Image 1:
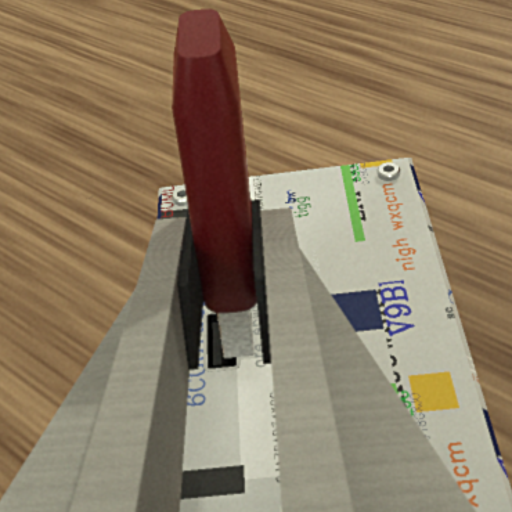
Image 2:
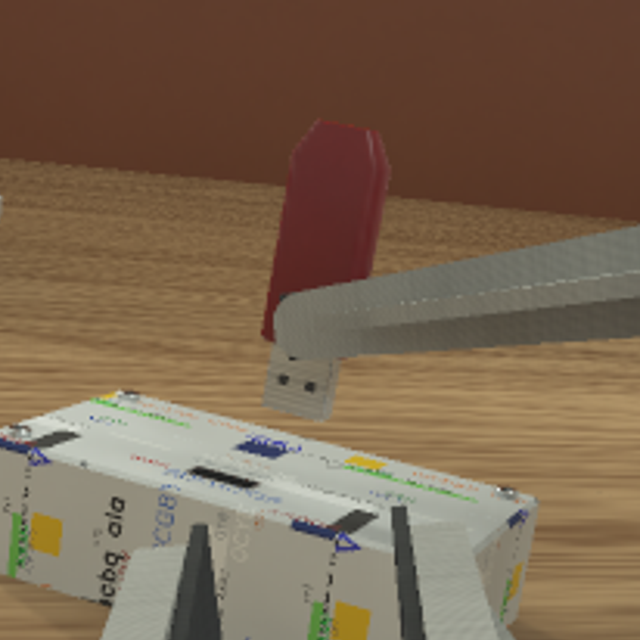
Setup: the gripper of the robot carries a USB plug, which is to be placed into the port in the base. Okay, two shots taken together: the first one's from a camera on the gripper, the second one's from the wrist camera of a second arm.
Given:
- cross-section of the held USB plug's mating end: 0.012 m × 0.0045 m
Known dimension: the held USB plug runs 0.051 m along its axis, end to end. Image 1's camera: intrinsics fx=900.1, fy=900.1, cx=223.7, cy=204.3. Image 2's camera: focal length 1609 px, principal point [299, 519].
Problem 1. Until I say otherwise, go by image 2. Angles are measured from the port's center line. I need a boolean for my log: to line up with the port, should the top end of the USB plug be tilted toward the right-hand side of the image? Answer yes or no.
no
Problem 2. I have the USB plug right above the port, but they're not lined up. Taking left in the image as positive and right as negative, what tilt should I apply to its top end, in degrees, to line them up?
2°
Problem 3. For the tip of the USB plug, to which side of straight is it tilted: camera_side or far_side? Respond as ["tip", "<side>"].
["tip", "camera_side"]
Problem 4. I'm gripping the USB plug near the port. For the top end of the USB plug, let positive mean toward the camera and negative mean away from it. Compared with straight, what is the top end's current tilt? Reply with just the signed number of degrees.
-2
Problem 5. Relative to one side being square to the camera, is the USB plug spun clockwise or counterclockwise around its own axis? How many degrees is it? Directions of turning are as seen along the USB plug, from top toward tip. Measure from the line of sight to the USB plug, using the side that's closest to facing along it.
21° clockwise
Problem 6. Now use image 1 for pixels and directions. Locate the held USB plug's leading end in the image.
[237, 326]
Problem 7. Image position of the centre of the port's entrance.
[221, 339]
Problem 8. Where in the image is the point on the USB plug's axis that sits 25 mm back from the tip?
[221, 201]
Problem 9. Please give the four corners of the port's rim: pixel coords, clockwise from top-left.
[206, 314], [234, 311], [237, 366], [207, 369]
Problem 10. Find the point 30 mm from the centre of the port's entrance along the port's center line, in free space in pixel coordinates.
[193, 205]
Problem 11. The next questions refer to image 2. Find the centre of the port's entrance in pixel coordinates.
[223, 477]
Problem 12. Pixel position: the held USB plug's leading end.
[295, 412]
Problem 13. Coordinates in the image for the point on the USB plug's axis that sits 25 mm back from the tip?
[320, 274]
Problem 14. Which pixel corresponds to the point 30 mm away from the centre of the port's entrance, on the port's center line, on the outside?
[245, 316]
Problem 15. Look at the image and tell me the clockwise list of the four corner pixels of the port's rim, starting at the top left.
[186, 472], [198, 467], [259, 483], [248, 489]
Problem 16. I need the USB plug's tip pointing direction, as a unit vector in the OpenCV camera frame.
[-0.17, 0.95, 0.28]
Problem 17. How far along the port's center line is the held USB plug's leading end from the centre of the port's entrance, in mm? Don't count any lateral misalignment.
14.1 mm
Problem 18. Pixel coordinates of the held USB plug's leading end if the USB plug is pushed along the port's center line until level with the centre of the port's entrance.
[284, 487]
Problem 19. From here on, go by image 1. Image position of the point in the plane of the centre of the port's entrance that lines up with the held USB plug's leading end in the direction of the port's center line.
[248, 385]
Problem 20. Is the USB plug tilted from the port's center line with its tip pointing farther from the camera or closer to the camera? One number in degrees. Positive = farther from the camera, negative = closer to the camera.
1
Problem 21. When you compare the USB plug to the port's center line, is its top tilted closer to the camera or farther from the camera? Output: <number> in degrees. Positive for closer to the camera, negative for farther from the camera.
1
